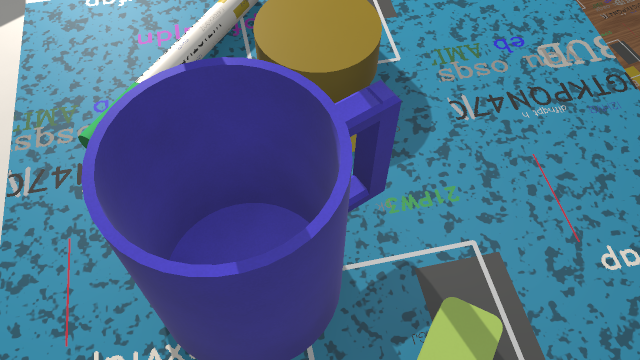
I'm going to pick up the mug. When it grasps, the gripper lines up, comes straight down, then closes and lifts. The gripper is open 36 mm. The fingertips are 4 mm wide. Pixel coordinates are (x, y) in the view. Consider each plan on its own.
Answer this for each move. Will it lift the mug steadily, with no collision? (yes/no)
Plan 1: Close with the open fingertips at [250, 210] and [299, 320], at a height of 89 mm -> yes
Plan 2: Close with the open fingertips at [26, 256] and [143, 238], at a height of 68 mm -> yes
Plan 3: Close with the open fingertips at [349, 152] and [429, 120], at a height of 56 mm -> no
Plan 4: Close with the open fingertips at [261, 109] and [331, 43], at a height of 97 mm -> no
